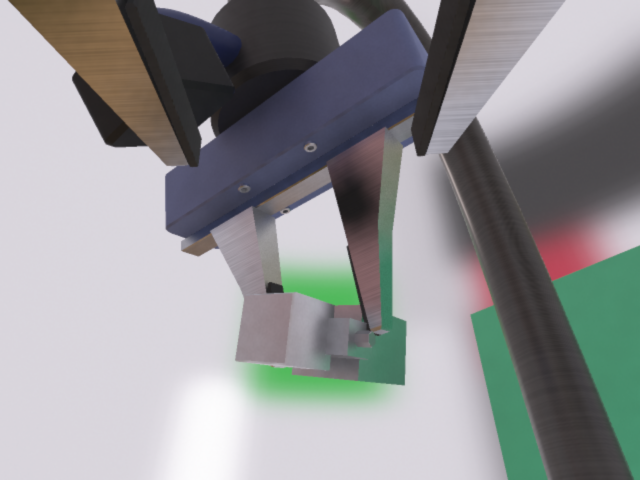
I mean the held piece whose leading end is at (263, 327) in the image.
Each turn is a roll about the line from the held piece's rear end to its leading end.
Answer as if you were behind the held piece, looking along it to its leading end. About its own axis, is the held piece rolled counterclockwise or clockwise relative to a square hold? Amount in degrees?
18° counterclockwise
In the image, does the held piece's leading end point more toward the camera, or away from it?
Toward
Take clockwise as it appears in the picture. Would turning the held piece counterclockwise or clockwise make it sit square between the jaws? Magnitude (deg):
18° counterclockwise
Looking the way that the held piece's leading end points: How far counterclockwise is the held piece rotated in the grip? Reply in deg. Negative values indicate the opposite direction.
+18
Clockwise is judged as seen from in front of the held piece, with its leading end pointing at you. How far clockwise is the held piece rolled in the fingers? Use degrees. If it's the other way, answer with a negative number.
+18
